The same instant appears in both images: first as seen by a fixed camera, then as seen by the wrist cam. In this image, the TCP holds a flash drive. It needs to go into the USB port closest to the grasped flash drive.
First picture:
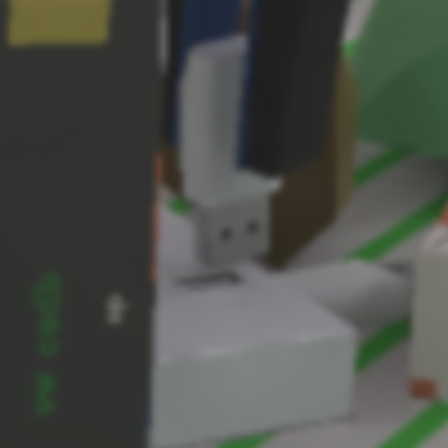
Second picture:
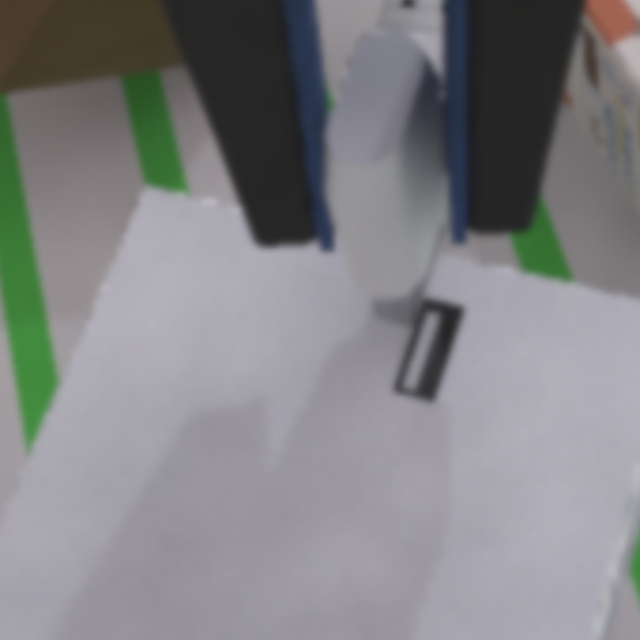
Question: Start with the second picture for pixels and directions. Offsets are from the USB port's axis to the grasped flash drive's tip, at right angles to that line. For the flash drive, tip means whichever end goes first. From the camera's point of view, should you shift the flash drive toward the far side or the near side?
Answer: The near side
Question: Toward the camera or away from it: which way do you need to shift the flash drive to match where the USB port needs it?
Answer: Toward
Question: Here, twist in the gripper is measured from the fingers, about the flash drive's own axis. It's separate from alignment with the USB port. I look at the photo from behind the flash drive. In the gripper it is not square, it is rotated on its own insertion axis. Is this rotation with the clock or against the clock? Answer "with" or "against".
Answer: with
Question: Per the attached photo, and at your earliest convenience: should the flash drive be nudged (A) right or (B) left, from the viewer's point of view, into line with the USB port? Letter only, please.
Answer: A
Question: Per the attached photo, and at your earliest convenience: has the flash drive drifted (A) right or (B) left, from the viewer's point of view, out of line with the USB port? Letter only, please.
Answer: B
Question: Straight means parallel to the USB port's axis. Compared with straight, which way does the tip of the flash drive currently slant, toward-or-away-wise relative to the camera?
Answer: Away from the camera
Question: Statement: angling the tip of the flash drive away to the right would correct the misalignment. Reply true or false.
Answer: false
